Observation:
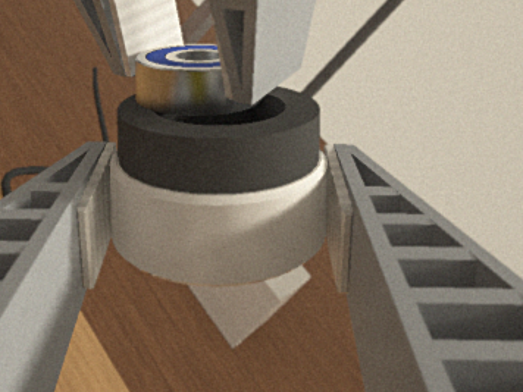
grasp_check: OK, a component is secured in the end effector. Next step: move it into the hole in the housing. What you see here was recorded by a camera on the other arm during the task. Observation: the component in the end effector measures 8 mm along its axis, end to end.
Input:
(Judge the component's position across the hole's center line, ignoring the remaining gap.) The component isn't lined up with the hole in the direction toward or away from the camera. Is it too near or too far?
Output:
Too far
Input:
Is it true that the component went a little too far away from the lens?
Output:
Yes
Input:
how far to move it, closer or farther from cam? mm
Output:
closer, 4.8 mm
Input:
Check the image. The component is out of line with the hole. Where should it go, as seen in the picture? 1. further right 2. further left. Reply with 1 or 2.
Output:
1
